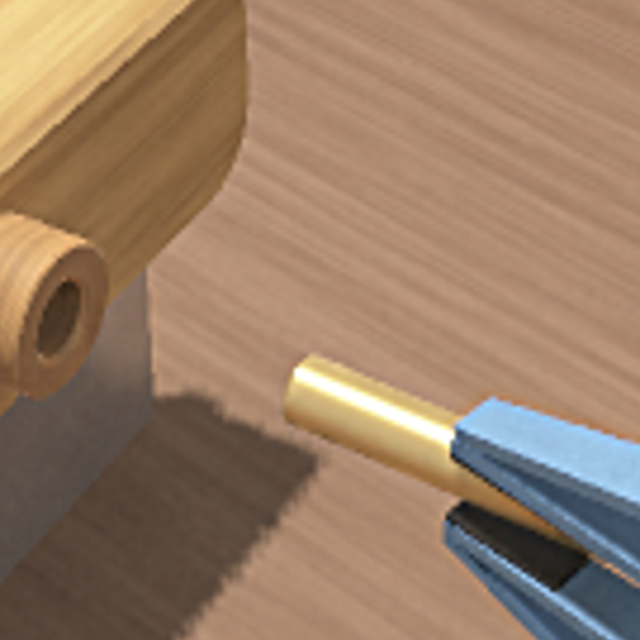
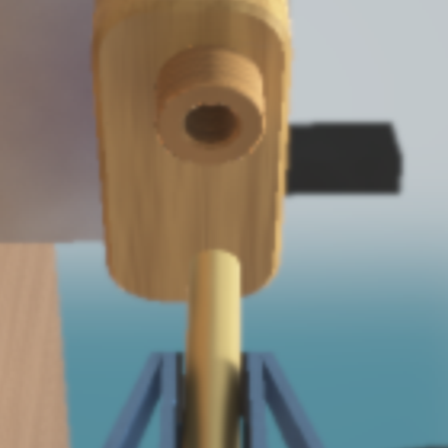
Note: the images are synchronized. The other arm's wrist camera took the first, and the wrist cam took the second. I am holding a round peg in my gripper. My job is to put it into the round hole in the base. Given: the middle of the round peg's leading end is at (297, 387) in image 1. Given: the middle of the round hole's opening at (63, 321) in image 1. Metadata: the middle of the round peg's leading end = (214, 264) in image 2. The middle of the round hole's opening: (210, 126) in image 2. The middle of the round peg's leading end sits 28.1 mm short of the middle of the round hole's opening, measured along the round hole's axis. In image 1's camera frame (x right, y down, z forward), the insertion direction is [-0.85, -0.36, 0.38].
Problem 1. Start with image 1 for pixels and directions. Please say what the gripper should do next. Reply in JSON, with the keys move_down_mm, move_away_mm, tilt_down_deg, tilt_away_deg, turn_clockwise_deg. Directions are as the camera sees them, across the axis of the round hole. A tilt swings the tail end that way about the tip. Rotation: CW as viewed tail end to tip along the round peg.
{"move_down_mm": 2.8, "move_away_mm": -2.8, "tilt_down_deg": -1, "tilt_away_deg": -2, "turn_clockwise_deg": 0}
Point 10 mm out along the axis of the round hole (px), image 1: (138, 351)
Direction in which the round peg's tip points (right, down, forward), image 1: [-0.86, -0.38, 0.35]
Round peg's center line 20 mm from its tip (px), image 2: (212, 367)
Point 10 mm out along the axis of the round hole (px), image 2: (212, 167)
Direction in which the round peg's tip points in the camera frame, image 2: [0.02, -0.67, 0.74]
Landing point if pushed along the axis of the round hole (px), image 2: (209, 144)
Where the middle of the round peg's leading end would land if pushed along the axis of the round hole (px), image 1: (83, 302)
